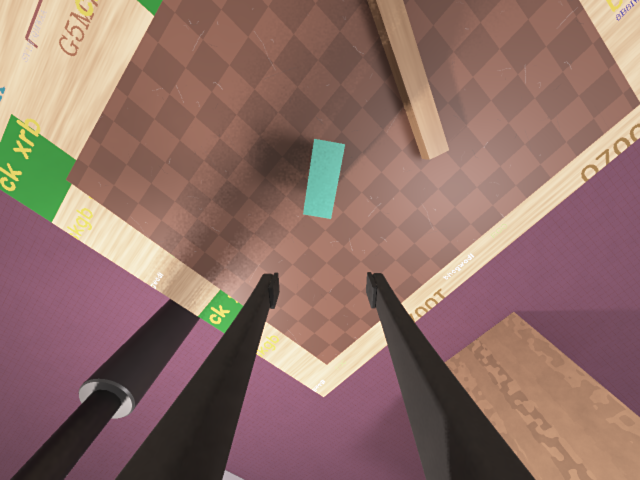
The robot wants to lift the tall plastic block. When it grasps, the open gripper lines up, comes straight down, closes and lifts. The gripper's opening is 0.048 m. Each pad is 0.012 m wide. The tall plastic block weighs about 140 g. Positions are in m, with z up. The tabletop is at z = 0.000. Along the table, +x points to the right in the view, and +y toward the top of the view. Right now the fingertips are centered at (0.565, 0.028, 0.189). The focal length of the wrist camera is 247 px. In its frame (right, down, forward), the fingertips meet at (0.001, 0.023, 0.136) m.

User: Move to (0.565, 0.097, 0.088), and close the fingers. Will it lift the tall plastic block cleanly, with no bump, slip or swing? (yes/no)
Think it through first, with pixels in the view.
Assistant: Open fingertips: (294, 149) and (351, 148)
Their height above the table: 0.088 m
Way in: clear.
The fingers overlap it by 0.028 m from their tips.
Width at the pads: 0.024 m
Once gripped, the pads press on it head-on.
Weight: about 140 g
Center of mass: (322, 174), 0.025 m horizontally from the middle of where it's gripped
The pads can hold that.
Answer: yes

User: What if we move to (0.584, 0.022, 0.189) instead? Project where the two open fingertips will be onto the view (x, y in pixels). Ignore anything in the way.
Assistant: (312, 292) and (398, 291)

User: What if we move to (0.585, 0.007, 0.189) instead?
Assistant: (314, 314) and (397, 313)

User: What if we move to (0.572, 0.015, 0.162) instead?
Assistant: (296, 278) and (368, 277)

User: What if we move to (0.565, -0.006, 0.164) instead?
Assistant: (287, 307) and (356, 307)
